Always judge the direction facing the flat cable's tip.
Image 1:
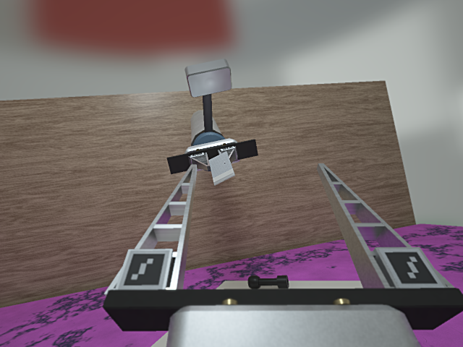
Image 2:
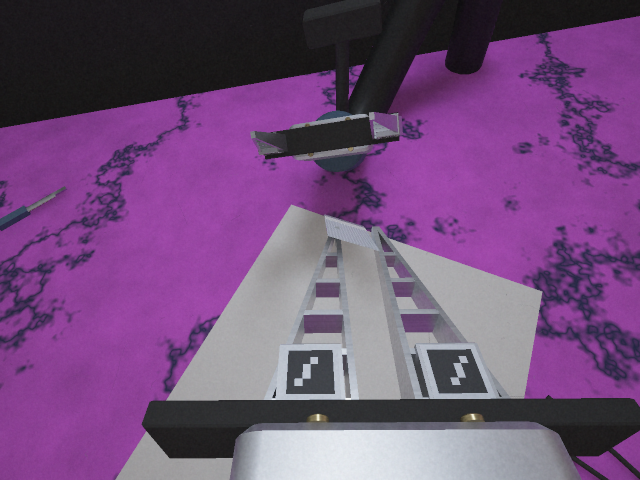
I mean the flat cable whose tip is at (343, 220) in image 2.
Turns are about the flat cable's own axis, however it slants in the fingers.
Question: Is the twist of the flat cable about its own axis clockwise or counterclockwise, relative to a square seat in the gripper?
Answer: counterclockwise
